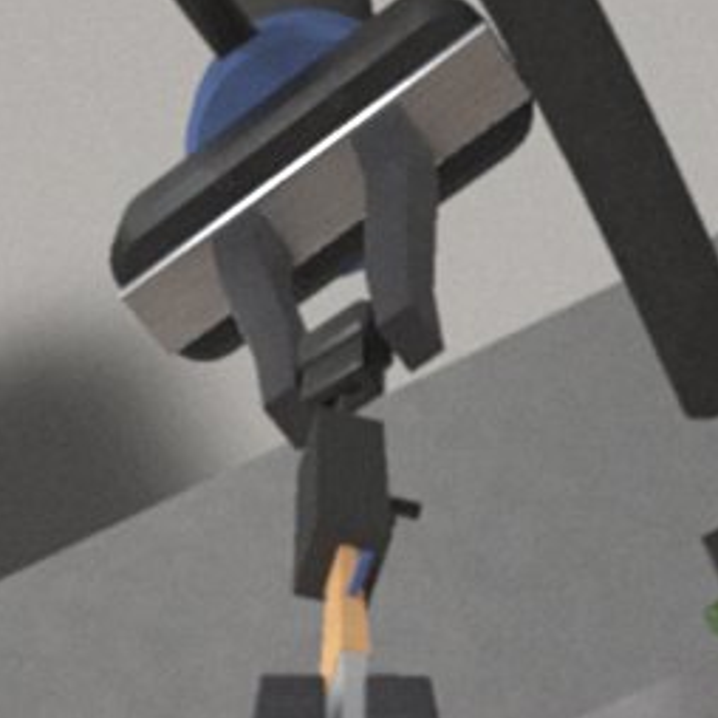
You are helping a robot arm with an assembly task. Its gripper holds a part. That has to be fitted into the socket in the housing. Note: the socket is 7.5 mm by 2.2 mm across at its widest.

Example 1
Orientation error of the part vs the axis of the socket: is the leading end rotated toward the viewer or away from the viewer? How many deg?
2° toward

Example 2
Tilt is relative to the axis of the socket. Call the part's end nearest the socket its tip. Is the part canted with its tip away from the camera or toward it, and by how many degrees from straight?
Tip toward the camera, 2°

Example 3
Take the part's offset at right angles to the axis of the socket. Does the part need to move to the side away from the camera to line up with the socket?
Yes

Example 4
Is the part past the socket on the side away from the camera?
No

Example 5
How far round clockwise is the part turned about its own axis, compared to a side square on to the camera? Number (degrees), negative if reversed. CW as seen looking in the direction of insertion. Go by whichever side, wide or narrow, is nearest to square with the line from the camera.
16

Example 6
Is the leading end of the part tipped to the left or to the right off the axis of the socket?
left

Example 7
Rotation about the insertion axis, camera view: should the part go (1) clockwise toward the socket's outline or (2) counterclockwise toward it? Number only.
1
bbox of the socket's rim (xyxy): [321, 381, 364, 413]
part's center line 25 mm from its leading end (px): (340, 497)
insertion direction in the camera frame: [0.03, -0.48, 0.88]
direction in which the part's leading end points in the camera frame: [-0.01, -0.51, 0.86]
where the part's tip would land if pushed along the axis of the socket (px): (340, 389)
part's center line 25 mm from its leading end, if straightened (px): (333, 492)
